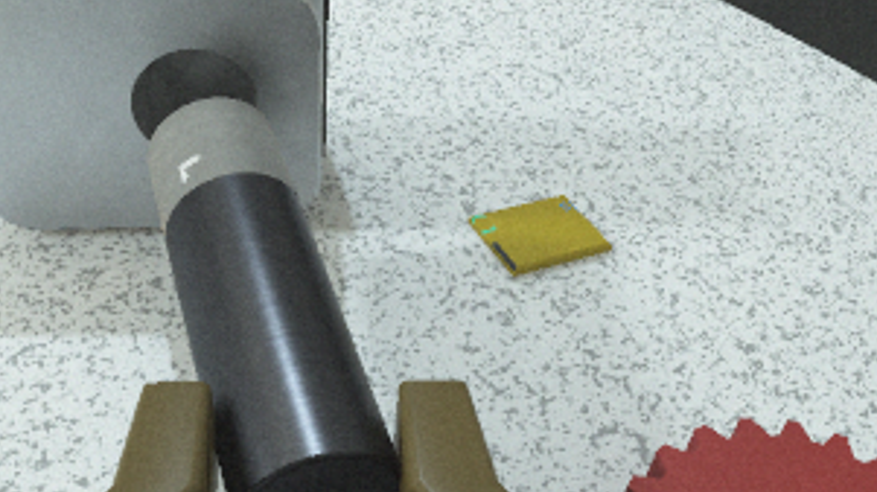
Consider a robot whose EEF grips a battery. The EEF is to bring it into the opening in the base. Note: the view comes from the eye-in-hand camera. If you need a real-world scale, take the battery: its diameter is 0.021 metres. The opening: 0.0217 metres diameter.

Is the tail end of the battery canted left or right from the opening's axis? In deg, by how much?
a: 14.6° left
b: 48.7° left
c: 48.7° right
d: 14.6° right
d
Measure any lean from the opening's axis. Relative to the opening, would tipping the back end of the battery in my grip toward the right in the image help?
No
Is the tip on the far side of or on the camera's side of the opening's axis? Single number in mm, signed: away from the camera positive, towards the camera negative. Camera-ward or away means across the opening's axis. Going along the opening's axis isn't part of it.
2
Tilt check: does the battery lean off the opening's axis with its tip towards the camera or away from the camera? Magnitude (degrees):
Towards, 1.2°
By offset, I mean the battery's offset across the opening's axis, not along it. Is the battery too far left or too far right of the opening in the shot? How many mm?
Right, 4 mm
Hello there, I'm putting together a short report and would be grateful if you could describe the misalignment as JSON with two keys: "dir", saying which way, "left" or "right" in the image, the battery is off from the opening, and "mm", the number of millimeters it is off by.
{"dir": "right", "mm": 4}
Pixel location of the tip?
(210, 149)
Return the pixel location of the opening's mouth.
(194, 105)
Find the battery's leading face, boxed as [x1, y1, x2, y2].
[147, 96, 273, 199]
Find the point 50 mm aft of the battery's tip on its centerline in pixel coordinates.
(281, 379)
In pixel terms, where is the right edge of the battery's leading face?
(272, 149)
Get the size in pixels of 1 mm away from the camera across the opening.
5.0
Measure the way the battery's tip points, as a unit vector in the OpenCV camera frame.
[-0.29, -0.77, 0.56]
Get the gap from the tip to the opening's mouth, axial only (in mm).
9 mm
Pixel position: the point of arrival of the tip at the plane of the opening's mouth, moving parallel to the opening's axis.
(215, 120)
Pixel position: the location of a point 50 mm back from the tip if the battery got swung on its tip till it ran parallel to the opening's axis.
(183, 371)
